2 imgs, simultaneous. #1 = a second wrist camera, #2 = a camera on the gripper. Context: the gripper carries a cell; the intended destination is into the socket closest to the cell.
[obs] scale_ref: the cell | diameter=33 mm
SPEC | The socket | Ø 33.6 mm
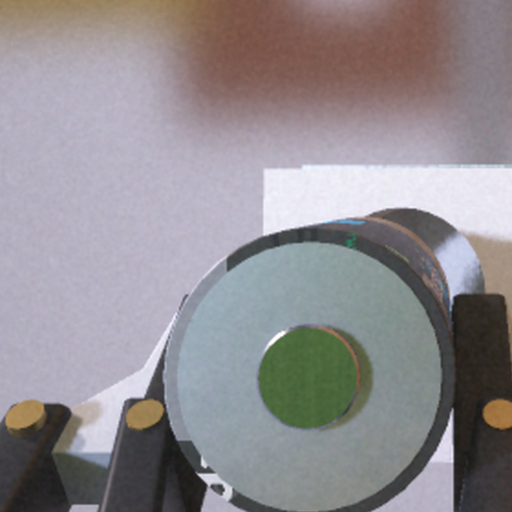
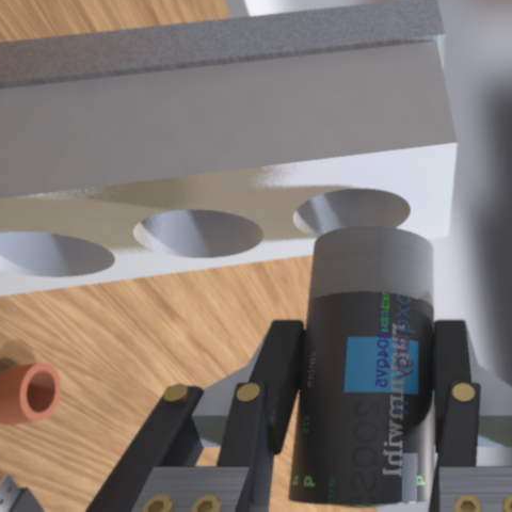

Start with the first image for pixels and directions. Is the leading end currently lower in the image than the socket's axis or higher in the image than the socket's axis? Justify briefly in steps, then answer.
Leading end at x=361, y=305, socket at x=401, y=292
Gap along the axis ≈ 11.3 mm
Pushed straight in, it lands at x=375, y=298
Its miss has a component of 6.5 px toward the bottom of the picture
Scale that way ≈ 5.1 px/mm
Offset = 6.5 / 5.1 = 1.3 mm
So: Lower
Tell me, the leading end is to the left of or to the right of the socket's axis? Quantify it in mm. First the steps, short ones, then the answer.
Leading end at x=361, y=305, socket at x=401, y=292
Gap along the axis ≈ 11.3 mm
Pushed straight in, it lands at x=375, y=298
Its miss has a component of 25.5 px to the left
Scale that way ≈ 4.93 px/mm
Offset = 25.5 / 4.93 = 5.2 mm
So: 5.2 mm left
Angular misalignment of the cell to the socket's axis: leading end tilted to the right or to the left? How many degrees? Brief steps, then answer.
Leading end at x=361, y=305
50 mm back along its center line: x=323, y=356
If it were straight, that would be at x=267, y=355
The difference has a component of 54.9 px to the right
At about 7.67 px/mm, that's 54.9 / 7.67 = 7.2 mm
Its rear end leans asin(7.2 / 50) = 8° that way, so its leading end points to the left
So: 8 deg left
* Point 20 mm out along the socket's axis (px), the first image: x=379, y=305
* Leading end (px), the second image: x=374, y=248
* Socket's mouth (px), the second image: x=353, y=216
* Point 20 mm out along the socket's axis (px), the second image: x=359, y=282
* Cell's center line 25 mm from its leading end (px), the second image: x=370, y=339
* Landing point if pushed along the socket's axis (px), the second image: x=370, y=212
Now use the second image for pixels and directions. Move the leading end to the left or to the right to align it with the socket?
Left
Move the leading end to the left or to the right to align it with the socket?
Left
